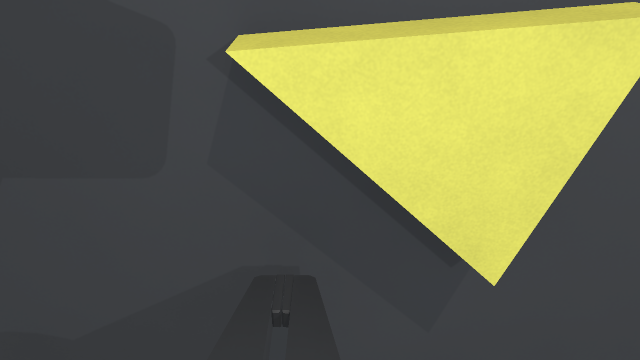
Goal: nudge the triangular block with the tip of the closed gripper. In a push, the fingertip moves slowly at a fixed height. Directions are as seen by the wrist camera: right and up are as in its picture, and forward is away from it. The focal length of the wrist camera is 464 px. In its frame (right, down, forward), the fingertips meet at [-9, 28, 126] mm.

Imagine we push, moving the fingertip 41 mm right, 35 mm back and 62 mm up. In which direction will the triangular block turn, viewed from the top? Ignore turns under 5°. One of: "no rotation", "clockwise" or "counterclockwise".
clockwise

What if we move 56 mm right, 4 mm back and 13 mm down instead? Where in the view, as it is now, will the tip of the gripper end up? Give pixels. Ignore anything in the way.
[495, 334]

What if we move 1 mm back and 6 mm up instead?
[285, 259]

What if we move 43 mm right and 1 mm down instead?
[444, 284]
